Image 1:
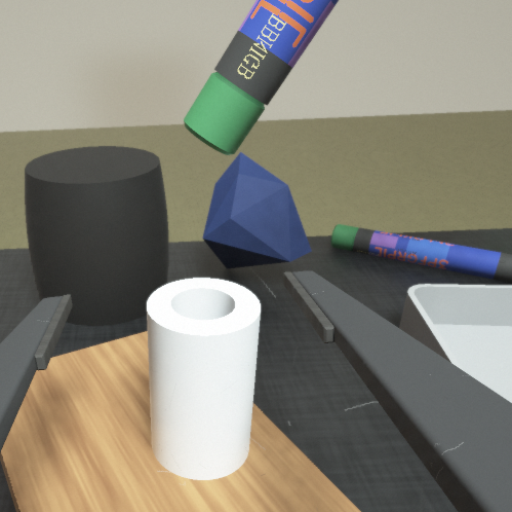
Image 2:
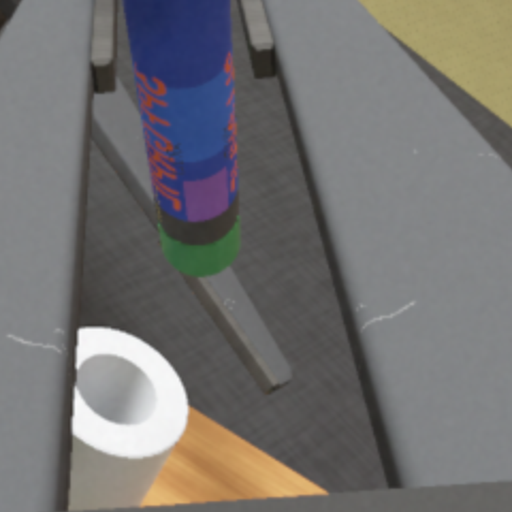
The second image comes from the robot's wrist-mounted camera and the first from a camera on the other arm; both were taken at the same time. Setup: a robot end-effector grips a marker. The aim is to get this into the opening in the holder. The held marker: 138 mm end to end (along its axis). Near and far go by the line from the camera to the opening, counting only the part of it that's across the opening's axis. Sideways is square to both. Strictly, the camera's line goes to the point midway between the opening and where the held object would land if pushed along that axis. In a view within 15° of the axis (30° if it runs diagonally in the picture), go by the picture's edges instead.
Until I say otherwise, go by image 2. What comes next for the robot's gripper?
Tilt the marker's top 14° right and 30° away from the camera, pivoting on its bottom. Move the marker 1.3 mm left. Then slide it straight in.
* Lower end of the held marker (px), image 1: [206, 140]
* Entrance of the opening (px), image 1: [203, 303]
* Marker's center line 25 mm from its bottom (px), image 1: [271, 40]
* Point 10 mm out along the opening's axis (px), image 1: [203, 270]
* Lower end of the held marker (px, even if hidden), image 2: [200, 242]
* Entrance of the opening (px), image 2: [116, 388]
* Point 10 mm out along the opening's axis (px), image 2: [133, 356]
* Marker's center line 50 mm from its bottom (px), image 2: [186, 96]
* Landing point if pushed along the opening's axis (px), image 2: [120, 394]
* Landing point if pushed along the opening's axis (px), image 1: [203, 300]
